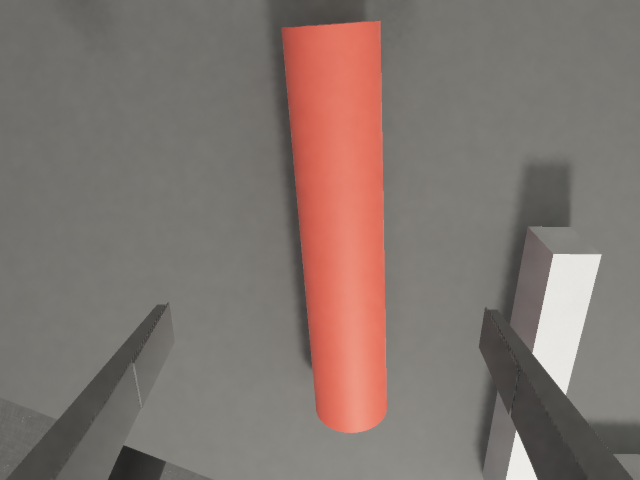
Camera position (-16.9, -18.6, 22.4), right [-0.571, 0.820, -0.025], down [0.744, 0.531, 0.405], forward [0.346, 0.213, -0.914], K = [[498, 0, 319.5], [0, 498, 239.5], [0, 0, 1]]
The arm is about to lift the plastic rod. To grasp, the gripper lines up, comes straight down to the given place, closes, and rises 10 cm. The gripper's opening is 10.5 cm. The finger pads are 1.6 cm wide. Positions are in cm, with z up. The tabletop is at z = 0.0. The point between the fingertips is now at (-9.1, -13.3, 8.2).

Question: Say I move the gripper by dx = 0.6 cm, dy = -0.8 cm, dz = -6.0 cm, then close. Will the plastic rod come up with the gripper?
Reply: Yes

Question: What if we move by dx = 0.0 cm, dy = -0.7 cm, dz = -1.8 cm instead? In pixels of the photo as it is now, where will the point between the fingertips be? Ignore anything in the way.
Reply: (311, 287)
